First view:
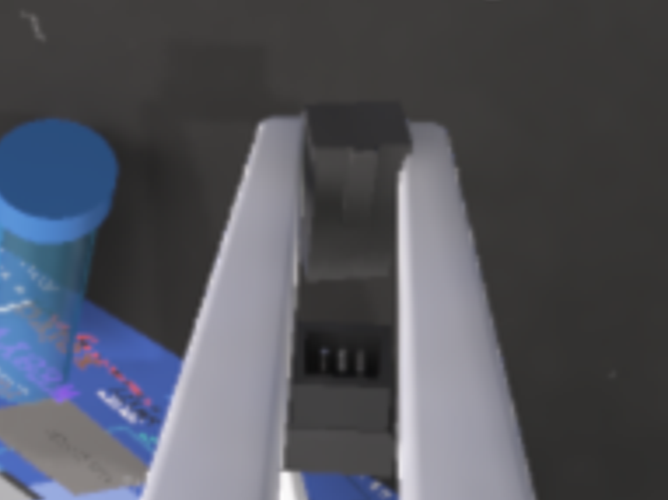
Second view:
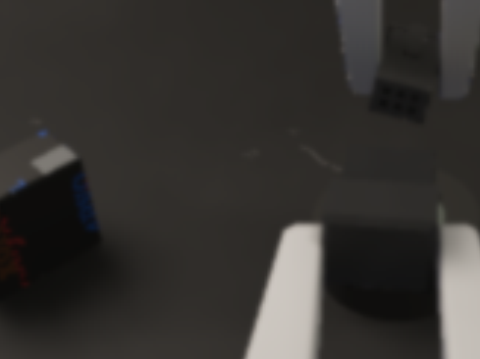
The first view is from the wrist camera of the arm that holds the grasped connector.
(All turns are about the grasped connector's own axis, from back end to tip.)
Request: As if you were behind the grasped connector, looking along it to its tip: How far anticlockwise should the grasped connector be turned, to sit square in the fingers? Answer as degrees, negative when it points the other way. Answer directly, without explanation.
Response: -11

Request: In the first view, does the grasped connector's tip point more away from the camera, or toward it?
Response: Away
